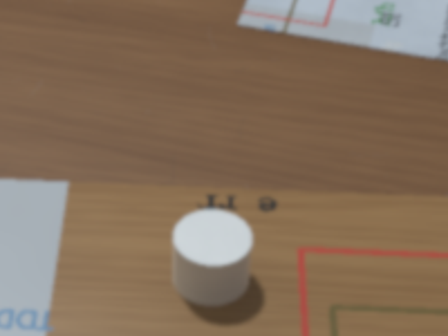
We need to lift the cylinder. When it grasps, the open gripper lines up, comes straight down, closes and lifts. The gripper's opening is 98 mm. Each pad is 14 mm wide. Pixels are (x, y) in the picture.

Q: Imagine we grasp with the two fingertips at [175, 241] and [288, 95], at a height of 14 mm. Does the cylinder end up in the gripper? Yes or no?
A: No
